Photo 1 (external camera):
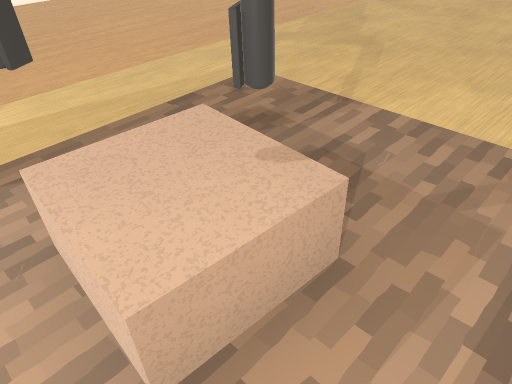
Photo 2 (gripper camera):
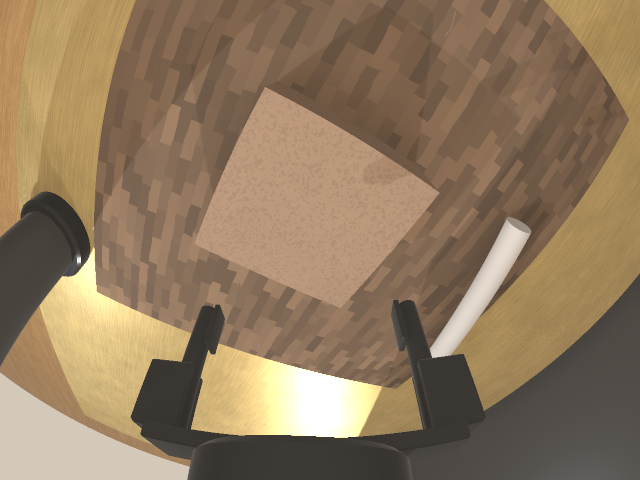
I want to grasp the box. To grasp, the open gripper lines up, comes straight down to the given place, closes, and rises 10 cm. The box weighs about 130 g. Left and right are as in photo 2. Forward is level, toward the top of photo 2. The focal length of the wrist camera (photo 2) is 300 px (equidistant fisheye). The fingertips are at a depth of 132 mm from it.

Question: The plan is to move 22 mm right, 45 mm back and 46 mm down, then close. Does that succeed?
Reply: No.

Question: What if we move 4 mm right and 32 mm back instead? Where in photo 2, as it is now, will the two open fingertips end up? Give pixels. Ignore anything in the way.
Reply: (243, 351) and (389, 347)

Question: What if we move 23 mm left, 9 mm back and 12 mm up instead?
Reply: (176, 339) and (341, 342)

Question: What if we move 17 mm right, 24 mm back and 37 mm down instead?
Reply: (271, 294) and (401, 289)

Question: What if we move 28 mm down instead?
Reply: (235, 272) and (381, 267)

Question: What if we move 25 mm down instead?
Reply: (233, 277) and (382, 272)

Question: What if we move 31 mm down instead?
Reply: (236, 269) and (381, 264)

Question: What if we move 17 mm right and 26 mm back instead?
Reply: (264, 346) and (414, 339)

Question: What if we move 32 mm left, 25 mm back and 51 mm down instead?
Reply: (203, 278) and (320, 276)
